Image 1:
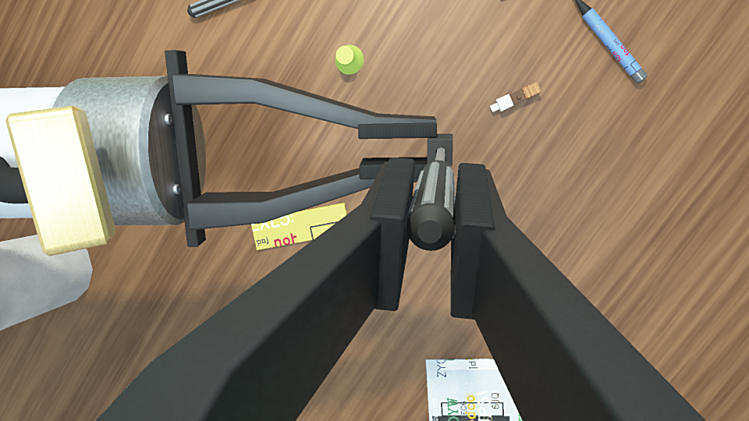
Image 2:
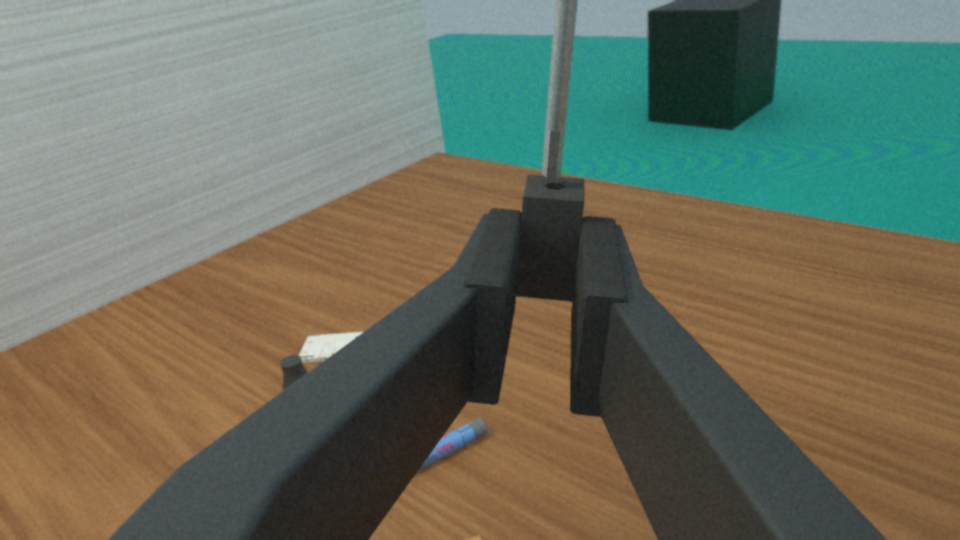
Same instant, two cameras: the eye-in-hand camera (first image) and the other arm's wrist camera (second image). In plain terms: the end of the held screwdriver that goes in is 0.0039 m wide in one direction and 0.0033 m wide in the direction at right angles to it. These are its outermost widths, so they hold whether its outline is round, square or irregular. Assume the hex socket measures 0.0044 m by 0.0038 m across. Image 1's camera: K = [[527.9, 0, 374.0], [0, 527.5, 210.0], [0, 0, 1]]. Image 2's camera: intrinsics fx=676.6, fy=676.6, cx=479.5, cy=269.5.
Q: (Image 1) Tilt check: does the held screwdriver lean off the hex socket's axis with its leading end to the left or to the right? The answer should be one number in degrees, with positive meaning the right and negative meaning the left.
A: 0
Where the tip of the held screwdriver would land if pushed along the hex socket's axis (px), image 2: (550, 184)
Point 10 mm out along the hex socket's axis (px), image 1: (439, 156)

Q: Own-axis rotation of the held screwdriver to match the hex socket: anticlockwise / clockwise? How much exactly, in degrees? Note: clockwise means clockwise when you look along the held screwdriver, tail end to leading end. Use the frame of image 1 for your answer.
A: Unclear from this view: probably between 25° clockwise and 3° anticlockwise. A closer look or another angle would help.
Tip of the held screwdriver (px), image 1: (441, 151)
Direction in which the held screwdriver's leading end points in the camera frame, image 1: [0.14, -0.25, 0.96]
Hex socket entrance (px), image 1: (439, 152)
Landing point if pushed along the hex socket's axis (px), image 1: (441, 150)
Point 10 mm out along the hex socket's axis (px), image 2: (559, 139)
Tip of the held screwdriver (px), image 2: (551, 175)
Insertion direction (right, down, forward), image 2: [-0.03, 0.87, 0.49]

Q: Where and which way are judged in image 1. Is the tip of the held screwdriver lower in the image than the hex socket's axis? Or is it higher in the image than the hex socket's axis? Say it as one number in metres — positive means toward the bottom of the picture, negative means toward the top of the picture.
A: -0.0010

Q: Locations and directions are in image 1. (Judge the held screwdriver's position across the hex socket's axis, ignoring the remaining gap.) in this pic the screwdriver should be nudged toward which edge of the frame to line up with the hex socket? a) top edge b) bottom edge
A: b
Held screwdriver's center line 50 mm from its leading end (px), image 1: (438, 171)
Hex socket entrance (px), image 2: (554, 186)

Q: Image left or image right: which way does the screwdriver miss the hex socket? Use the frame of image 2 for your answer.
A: Image left

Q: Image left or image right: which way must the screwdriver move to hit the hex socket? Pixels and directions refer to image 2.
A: Image right
